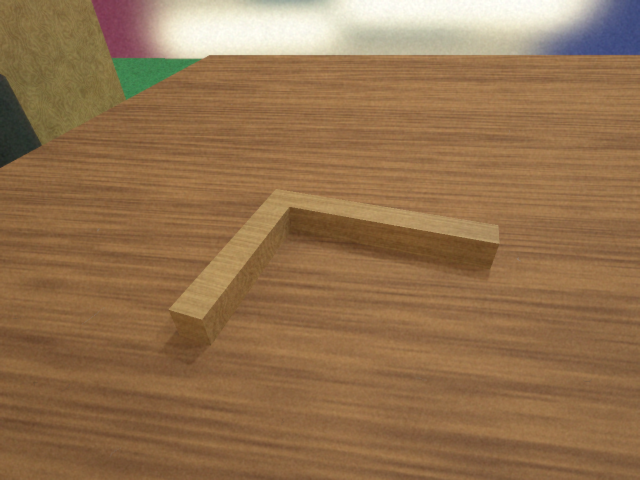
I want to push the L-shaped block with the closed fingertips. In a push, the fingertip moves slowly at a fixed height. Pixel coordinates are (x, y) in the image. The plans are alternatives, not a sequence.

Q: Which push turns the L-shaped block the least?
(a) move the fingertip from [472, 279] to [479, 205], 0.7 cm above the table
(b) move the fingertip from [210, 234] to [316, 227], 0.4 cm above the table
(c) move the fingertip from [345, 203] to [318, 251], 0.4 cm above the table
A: (c)

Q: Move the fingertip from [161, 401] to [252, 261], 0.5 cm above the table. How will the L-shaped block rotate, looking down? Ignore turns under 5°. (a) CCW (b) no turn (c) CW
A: c

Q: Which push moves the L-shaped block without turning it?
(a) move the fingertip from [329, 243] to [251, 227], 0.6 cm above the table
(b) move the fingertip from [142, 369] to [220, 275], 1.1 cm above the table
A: (a)
